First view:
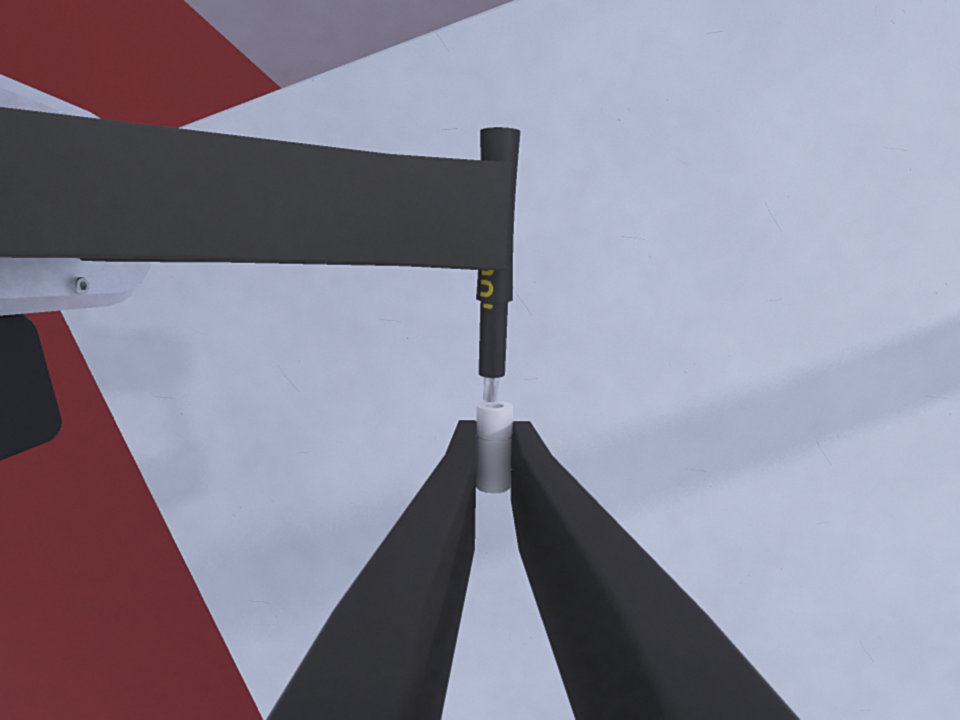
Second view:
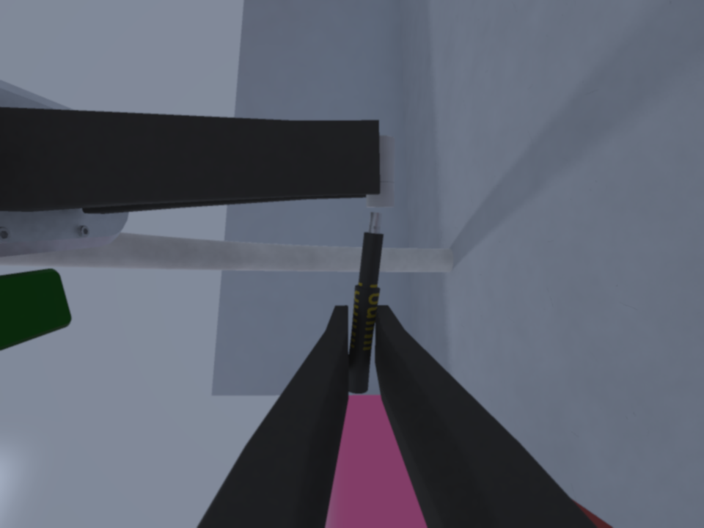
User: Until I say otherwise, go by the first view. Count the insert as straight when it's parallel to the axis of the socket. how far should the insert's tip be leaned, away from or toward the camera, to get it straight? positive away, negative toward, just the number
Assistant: -6.2°
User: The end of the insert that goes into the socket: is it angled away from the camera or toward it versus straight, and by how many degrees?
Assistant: Away from the camera, 6.2°
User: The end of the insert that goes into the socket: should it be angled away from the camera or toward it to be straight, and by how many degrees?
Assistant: Toward the camera, 6.2°
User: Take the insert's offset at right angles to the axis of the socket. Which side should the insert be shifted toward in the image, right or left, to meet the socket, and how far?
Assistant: Right, 1 mm
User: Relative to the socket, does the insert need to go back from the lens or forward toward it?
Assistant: Back from the lens, 2 mm.
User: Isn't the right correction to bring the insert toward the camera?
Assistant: No
